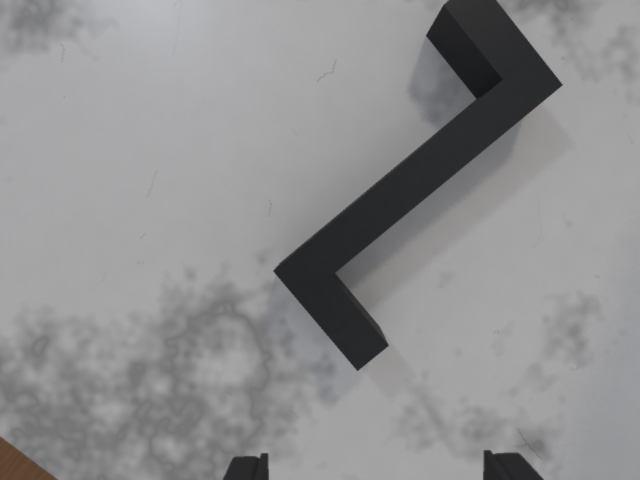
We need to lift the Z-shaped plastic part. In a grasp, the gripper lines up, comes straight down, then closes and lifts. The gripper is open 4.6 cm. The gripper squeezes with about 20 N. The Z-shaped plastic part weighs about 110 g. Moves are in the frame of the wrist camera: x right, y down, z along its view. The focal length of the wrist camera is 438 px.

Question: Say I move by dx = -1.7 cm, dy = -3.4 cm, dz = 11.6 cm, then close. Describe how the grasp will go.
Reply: It's held firmly, and lifts cleanly.

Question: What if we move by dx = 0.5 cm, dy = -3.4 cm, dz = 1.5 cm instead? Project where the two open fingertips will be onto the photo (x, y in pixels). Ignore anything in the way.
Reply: [294, 307] and [478, 303]

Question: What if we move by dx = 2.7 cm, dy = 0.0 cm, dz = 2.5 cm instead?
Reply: [377, 426] and [545, 424]

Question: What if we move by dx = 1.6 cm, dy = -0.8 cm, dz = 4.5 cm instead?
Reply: [337, 374] and [481, 372]

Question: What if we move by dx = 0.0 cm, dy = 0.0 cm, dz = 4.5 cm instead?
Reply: [285, 400] and [430, 398]

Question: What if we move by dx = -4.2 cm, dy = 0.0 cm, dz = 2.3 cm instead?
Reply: [122, 430] and [293, 427]

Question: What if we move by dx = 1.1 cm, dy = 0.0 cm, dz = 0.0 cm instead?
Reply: [320, 475] and [534, 473]

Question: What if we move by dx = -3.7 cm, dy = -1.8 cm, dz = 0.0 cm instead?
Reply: [99, 395] and [312, 391]
